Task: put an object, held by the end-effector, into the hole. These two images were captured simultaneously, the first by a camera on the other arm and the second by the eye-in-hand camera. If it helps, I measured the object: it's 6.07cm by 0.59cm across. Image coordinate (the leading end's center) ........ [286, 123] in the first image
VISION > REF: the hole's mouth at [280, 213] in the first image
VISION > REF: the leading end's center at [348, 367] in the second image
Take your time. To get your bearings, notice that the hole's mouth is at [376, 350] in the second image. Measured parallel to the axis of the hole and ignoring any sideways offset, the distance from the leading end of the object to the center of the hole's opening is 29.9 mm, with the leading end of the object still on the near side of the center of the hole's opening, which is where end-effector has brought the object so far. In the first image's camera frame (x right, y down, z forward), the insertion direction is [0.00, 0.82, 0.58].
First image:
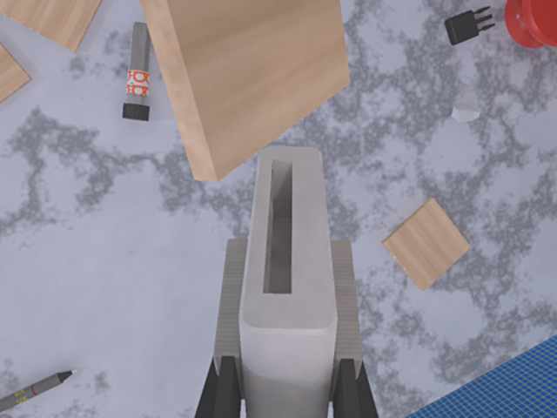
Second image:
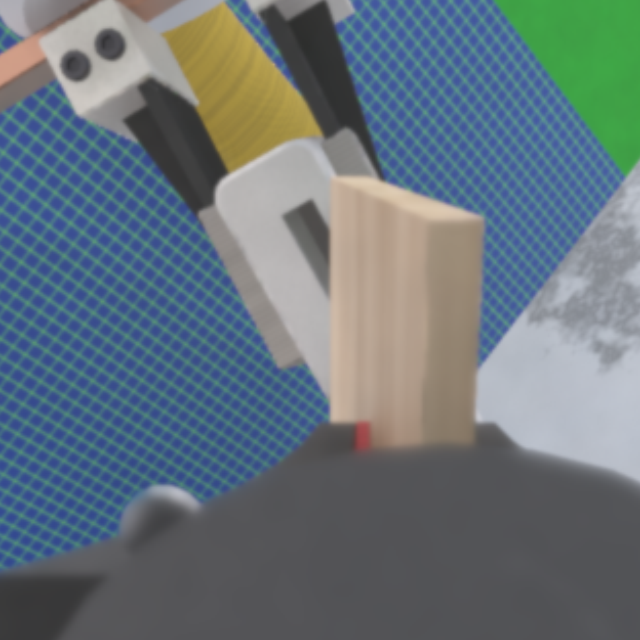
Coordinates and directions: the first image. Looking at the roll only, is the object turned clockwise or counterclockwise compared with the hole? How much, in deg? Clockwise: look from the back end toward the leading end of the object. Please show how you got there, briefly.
Across its leading end, its midline runs from [275, 123] to [297, 123]
Matched to the hole, that would run from [274, 125] to [298, 121]
So it's rolled about 29° clockwise
=> 29° clockwise
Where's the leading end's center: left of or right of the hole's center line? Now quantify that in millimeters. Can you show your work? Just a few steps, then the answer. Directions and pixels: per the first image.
Leading end at [286, 123], hole at [280, 213]
Gap along the axis ≈ 29.9 mm
Pushed straight in, it lands at [285, 224]
Its miss has a component of 5.2 px right
Scale that way ≈ 3.64 px/mm
Offset = 5.2 / 3.64 = 1.4 mm
=> 1.4 mm right
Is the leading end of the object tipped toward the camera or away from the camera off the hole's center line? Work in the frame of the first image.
Toward
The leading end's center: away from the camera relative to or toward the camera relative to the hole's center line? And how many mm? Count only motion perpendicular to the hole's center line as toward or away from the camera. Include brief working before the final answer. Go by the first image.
The first image: leading end at [286, 123], hole at [280, 213]
The second image: leading end at [348, 367], hole at [376, 350]
Let g be the gap along the axis, d the offset away from the first image's camera, and s the offset to the right in the first image
s ≈ 1.4 mm
In the first image it looks 21.2 mm out along the axis: 0.81 g + 0.59 d = 21.2
In the second image it looks 3.5 mm out along the axis: 0.22 g + 0.78 d + 0.59 s = 3.5
Solving: g = 29.8 mm, d = -5.0 mm
=> 5.0 mm toward
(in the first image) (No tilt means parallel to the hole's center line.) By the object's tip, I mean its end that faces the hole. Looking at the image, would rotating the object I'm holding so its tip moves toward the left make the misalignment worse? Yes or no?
No
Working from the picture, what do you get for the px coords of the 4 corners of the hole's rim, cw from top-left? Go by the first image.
[272, 159], [292, 159], [292, 294], [262, 293]
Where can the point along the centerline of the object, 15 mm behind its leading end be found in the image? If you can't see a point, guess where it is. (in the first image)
[273, 59]
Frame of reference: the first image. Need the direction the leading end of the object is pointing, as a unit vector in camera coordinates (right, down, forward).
[0.20, 0.87, 0.46]
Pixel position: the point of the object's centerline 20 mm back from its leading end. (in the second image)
[372, 400]
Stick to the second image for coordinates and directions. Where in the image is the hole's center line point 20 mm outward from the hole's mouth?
[373, 375]
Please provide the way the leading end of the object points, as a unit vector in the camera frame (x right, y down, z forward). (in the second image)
[-0.20, -0.30, 0.93]
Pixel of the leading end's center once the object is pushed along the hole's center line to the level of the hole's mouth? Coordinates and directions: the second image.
[357, 331]
